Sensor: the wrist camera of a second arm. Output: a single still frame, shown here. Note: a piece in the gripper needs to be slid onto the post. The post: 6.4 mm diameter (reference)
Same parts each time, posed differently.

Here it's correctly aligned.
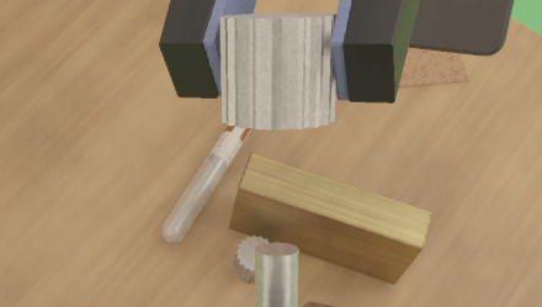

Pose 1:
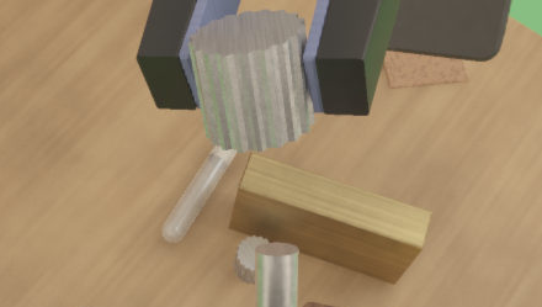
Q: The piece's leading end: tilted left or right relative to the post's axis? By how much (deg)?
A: right, 8 degrees
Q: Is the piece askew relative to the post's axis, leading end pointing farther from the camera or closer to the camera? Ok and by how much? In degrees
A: farther, 17 degrees
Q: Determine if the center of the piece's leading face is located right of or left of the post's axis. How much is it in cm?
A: left, 0.25 cm
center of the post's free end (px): (276, 249)

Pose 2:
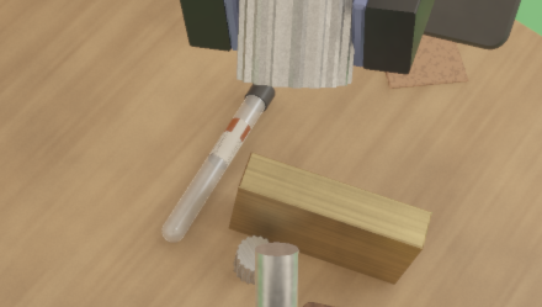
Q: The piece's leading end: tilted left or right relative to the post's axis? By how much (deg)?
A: left, 3 degrees
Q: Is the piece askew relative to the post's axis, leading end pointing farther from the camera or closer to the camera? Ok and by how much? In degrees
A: farther, 1 degree
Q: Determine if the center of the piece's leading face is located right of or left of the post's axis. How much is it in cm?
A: right, 0.21 cm
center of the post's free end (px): (276, 249)

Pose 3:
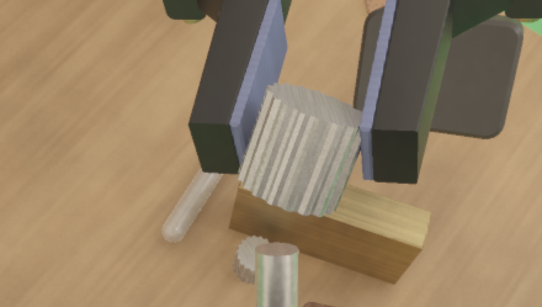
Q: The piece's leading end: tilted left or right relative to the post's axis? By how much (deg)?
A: left, 19 degrees
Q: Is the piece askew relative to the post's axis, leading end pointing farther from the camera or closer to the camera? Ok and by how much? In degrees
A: farther, 7 degrees
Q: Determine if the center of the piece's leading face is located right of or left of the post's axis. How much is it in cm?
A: right, 0.14 cm
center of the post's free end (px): (276, 249)

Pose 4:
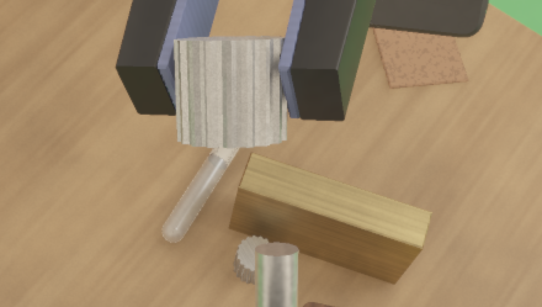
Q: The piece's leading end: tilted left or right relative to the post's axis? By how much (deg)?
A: 0 degrees
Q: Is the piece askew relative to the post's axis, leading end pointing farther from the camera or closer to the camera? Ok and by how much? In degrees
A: closer, 2 degrees
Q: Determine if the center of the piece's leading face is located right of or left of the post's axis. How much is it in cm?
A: left, 0.64 cm
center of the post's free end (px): (276, 249)
